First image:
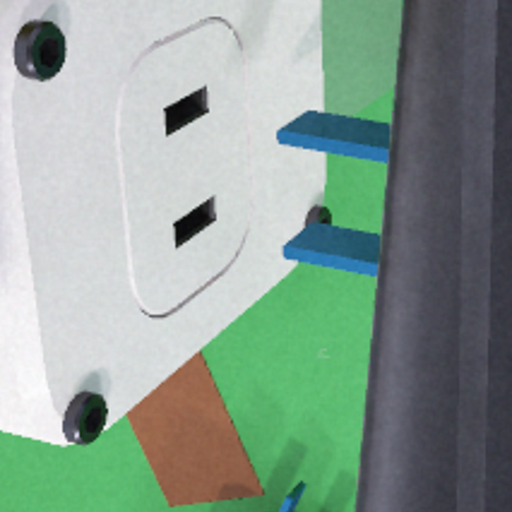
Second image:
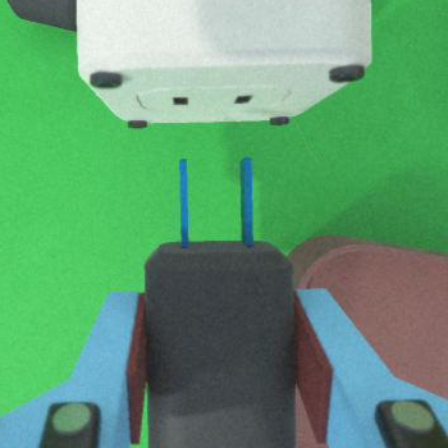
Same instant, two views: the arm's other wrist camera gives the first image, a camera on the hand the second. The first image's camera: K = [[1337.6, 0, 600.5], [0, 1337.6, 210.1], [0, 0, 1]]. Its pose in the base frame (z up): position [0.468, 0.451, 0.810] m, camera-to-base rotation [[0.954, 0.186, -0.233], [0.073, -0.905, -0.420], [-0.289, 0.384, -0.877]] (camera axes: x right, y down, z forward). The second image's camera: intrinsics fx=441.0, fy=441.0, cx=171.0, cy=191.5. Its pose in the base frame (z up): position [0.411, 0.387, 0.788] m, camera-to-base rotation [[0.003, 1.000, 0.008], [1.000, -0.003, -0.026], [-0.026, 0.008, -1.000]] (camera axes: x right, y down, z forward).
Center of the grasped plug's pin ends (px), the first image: (293, 183)
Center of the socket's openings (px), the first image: (191, 167)
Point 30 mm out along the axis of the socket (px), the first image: (456, 216)
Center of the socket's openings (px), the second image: (211, 100)
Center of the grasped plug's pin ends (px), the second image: (214, 158)
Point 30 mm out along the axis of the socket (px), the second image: (214, 247)
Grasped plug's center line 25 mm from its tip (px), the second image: (216, 281)
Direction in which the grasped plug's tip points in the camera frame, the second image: [-0.02, -1.00, -0.01]
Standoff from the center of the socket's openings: 11.9 mm
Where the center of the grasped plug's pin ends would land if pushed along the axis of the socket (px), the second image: (213, 100)
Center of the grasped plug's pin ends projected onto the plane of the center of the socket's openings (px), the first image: (191, 164)
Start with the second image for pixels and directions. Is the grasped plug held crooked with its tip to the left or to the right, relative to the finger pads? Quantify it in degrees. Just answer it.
0 degrees
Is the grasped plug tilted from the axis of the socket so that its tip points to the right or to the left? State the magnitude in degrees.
0 degrees
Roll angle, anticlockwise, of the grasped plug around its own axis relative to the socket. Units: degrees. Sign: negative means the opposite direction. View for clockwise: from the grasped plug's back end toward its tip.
0
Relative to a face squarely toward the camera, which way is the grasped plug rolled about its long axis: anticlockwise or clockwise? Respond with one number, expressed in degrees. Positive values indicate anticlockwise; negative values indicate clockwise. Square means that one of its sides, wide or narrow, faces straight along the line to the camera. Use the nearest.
-4
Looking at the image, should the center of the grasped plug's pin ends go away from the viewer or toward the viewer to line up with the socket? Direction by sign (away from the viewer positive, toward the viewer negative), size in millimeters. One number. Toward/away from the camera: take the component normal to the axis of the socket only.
0.0
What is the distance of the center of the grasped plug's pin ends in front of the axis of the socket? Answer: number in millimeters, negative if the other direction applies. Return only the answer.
0.0
